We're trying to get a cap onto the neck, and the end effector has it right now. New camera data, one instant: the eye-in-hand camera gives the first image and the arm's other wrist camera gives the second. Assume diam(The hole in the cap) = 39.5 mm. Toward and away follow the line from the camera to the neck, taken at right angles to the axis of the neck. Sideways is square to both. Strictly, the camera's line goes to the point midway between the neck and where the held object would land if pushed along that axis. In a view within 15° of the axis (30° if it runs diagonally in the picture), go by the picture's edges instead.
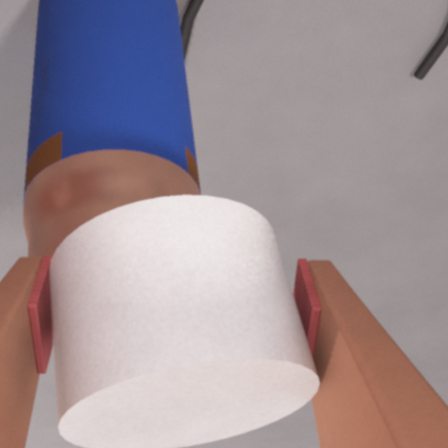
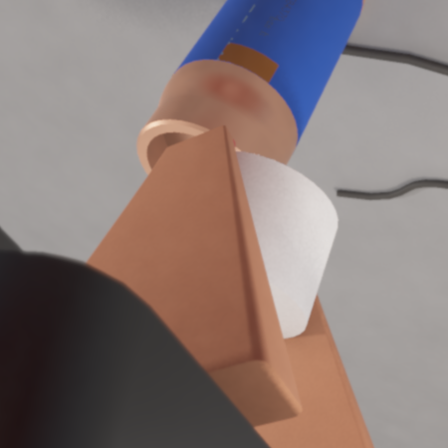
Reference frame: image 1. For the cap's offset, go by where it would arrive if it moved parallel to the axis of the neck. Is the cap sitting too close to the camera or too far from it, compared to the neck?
Too close
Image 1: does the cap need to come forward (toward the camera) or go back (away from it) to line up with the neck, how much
back, 16 mm
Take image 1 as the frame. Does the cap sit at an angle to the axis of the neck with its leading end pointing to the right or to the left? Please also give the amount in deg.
5.1° left
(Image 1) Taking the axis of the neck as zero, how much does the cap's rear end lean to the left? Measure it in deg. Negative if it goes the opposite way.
-5.1
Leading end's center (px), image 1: (163,263)
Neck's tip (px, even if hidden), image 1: (115,295)
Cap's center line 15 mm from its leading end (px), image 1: (176,334)
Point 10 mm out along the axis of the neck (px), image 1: (117,338)
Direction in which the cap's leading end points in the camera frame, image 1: [-0.16, -0.82, 0.55]
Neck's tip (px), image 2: (198,175)
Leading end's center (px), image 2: (259,204)
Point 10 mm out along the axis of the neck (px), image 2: (182,202)
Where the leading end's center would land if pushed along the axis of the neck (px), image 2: (262,198)
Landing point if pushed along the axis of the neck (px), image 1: (163,254)
